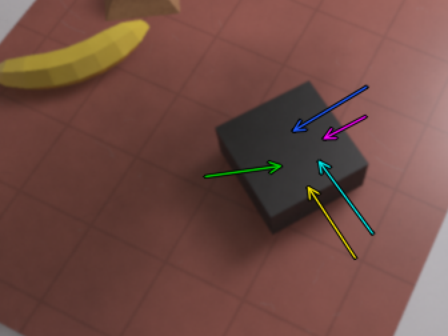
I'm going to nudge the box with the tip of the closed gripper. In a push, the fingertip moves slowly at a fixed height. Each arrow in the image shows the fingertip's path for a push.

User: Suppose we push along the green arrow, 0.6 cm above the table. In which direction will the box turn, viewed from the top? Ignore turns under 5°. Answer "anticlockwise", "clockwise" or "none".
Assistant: none
